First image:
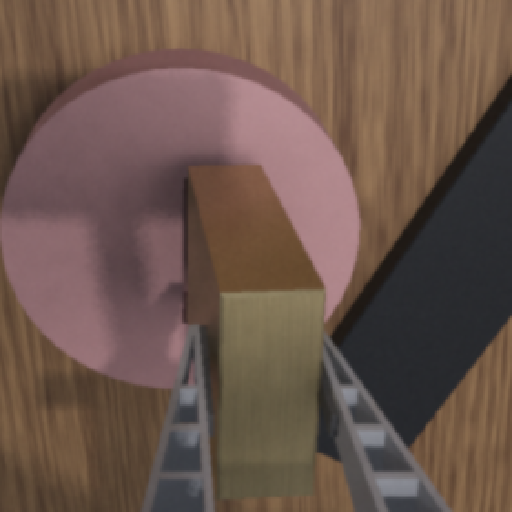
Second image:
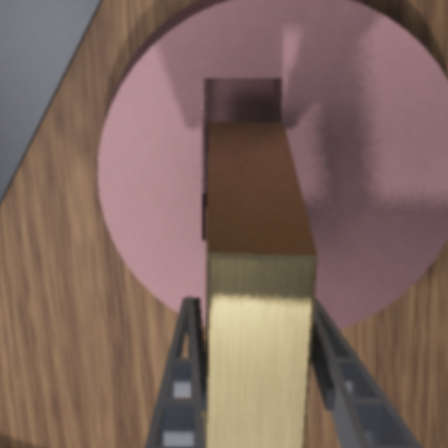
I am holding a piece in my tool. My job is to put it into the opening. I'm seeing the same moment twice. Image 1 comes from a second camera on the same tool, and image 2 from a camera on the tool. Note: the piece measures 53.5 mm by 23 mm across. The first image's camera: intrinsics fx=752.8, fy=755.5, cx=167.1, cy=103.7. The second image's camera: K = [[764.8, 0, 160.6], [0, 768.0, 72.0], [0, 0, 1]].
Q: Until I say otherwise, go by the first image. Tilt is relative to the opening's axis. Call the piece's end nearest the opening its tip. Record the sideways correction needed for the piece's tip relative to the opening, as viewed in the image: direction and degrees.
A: Right, 4.0°

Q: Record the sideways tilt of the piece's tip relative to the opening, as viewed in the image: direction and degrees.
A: Left, 4.0°

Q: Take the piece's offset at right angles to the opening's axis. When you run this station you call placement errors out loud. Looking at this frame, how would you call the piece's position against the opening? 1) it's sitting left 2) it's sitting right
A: 2

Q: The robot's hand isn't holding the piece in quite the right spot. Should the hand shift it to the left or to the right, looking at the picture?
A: It should shift it to the left.

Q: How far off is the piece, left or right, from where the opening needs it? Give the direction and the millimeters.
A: 1.3 mm right

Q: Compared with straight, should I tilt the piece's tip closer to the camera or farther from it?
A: Closer to the camera.

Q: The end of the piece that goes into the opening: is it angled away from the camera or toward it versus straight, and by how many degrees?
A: Away from the camera, 2.9°

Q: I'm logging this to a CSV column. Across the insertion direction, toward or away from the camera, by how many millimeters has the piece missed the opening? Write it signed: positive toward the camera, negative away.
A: 9.5

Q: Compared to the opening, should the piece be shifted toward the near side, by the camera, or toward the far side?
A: Toward the far side, 9.5 mm.
